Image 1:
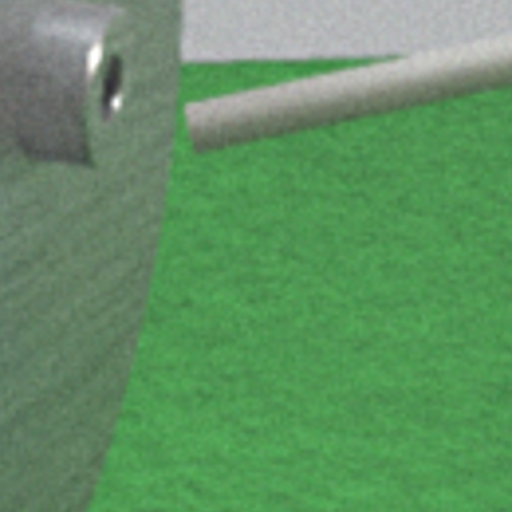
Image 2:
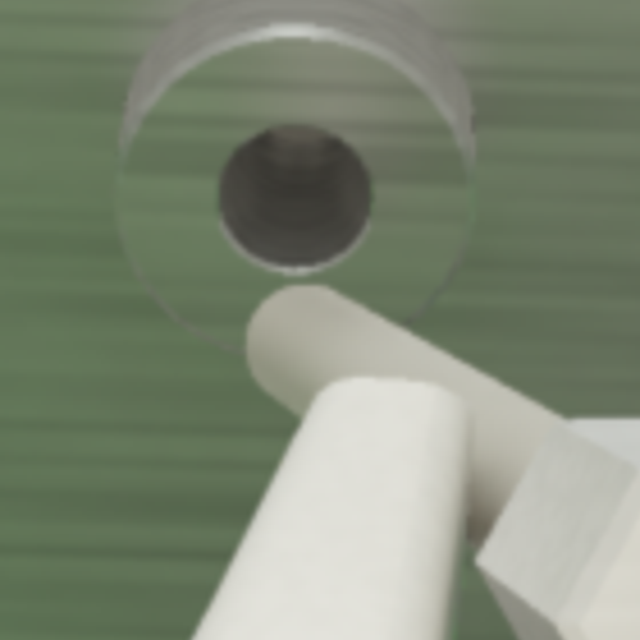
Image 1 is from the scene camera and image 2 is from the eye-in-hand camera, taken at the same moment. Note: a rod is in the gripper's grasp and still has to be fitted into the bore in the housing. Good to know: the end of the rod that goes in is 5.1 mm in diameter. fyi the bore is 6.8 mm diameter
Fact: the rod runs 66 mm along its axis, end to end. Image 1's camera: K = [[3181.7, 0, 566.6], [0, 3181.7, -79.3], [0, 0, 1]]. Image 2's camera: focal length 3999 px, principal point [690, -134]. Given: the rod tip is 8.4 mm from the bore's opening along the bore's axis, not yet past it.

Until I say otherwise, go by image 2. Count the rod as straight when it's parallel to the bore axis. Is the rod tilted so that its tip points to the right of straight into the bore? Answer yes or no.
no
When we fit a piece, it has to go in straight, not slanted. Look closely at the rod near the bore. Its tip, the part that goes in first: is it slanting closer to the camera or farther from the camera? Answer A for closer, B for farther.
B
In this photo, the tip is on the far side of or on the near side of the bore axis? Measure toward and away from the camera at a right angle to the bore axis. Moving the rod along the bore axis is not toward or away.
far side
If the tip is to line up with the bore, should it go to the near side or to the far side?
near side
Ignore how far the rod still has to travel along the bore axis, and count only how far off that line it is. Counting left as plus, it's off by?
-0.8 mm
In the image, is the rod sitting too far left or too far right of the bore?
Right
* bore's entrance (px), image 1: [111, 88]
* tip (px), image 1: [191, 129]
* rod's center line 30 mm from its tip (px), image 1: [484, 66]
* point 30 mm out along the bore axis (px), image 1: [404, 131]
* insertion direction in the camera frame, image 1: [-0.98, -0.13, 0.13]
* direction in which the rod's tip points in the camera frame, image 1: [-0.98, 0.21, -0.02]
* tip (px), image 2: [304, 344]
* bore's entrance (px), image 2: [295, 199]
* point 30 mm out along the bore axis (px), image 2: [273, 516]
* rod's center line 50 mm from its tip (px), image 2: [582, 525]
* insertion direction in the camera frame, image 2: [-0.07, -0.32, 0.95]
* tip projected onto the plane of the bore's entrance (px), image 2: [309, 264]
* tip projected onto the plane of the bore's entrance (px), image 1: [110, 117]
